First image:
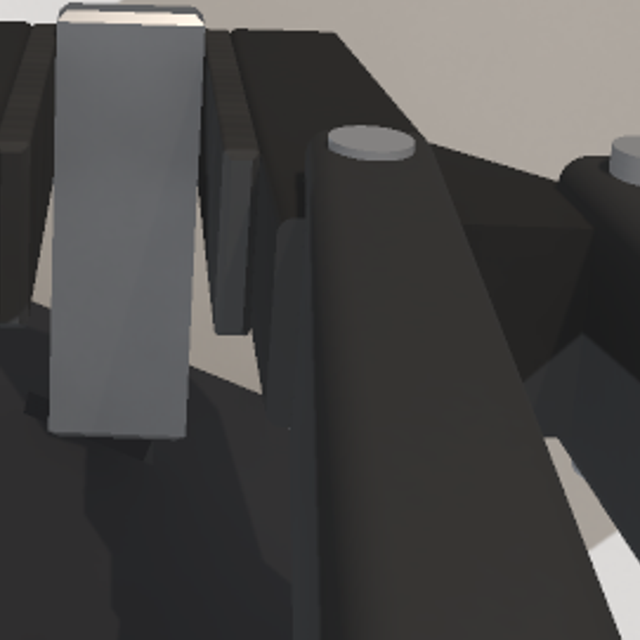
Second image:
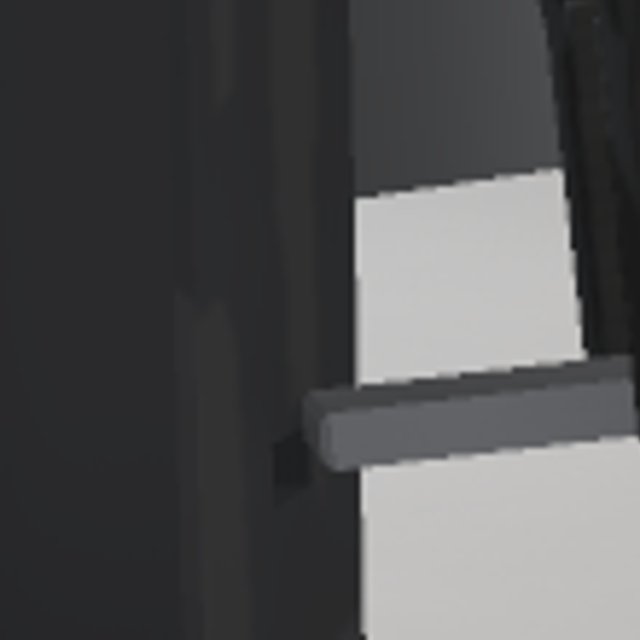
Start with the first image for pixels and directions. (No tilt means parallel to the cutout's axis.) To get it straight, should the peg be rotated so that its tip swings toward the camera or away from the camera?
Toward the camera

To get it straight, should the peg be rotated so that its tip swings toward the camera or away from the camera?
Toward the camera

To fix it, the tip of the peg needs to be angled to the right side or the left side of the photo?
It needs to be angled to the left side.

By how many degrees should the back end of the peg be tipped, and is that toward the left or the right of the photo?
20°, toward the right.

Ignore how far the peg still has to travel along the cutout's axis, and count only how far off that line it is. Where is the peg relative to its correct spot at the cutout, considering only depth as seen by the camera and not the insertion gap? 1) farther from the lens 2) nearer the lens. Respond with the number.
2

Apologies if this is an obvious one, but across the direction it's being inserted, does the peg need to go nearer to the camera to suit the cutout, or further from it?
further

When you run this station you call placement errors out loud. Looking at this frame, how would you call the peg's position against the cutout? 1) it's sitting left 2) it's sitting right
2

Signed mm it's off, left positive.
-2 mm

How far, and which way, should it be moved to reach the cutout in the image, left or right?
2 mm left
